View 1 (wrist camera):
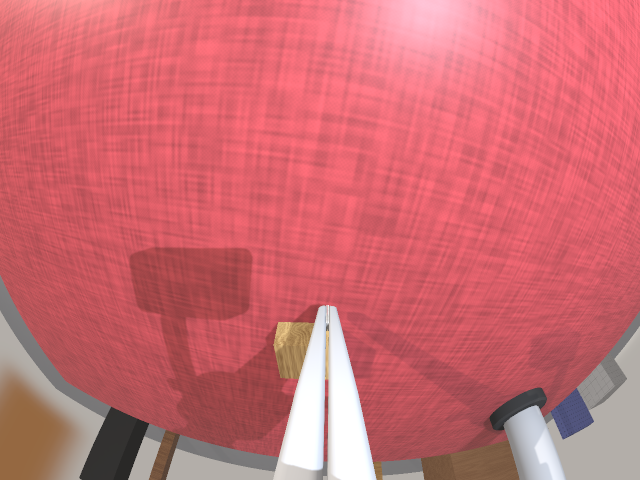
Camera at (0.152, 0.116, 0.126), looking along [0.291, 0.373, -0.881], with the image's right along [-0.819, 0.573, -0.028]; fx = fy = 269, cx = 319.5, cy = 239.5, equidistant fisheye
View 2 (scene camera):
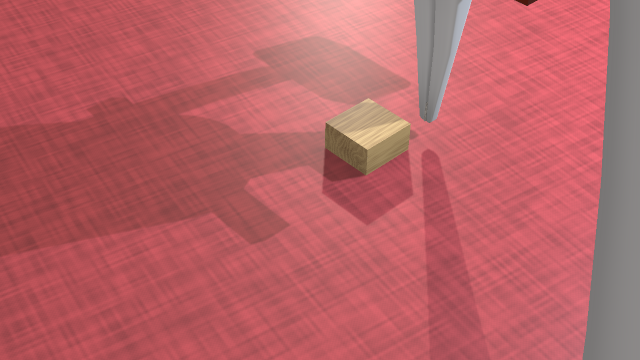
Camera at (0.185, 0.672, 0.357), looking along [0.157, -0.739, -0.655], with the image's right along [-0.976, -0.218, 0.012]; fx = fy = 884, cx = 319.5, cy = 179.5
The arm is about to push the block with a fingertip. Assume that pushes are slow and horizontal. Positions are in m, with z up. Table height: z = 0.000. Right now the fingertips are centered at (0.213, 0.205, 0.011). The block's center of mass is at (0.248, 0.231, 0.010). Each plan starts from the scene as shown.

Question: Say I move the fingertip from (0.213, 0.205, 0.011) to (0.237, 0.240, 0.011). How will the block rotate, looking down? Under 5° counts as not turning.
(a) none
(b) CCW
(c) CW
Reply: c

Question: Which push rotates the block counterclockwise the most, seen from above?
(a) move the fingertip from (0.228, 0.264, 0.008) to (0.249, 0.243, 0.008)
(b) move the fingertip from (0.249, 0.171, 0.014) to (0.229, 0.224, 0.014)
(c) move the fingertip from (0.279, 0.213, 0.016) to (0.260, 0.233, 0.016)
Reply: (c)

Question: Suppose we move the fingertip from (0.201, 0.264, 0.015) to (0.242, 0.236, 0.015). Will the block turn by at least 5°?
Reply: No.

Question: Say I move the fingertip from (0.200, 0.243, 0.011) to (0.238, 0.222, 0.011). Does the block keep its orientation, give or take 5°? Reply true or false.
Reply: false

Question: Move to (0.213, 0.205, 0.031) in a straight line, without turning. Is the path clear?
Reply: Yes

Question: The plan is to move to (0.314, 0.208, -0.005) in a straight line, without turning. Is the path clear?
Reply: No

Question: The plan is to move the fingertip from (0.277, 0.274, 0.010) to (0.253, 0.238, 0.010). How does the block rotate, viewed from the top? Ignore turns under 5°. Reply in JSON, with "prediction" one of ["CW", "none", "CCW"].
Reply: {"prediction": "none"}

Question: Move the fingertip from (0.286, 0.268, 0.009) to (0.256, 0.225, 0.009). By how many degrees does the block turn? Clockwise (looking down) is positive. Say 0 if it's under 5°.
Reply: 22

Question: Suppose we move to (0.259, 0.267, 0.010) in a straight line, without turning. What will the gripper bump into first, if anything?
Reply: The block

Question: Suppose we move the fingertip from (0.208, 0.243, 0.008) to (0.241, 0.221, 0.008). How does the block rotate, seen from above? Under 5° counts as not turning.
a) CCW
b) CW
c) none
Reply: a
